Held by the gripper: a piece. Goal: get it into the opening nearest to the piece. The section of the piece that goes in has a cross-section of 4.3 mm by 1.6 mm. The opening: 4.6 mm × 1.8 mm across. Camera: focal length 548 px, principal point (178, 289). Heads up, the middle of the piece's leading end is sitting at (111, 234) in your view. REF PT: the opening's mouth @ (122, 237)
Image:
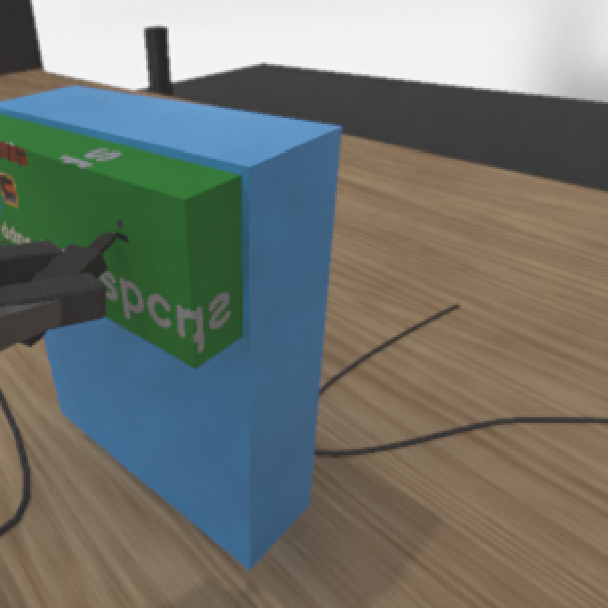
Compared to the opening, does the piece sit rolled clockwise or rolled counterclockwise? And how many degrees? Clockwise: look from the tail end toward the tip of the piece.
Can't tell exactly from this view: somewhere between 35 degrees clockwise and 13 degrees counterclockwise. A closer look or another angle would help.

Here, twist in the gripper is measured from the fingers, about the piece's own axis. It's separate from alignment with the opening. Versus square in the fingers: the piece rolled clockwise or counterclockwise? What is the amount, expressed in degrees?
Hard to tell from this view: somewhere between 18 degrees clockwise and 31 degrees counterclockwise. A closer look or another angle would help.

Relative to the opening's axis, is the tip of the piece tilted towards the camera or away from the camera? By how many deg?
4 degrees away

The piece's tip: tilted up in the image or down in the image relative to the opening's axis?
up

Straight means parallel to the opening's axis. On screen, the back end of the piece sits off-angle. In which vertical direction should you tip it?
Up

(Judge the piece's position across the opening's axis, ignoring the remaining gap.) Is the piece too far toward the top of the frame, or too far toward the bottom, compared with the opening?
Too far toward the top

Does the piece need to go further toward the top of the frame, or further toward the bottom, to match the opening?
Further toward the bottom

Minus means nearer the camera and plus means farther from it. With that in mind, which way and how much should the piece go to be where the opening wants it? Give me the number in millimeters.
-3.1 mm

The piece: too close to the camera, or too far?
Too far
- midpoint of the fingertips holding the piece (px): (75, 275)
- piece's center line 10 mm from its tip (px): (86, 258)
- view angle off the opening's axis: 58 degrees
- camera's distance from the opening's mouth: 13.4 cm
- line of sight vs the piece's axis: 56 degrees
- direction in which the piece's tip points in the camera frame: [0.52, -0.64, 0.57]

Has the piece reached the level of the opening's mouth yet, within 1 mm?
yes
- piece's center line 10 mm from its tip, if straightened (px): (78, 248)
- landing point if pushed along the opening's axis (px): (113, 233)
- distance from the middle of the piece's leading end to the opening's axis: 3.6 mm
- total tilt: 17 degrees
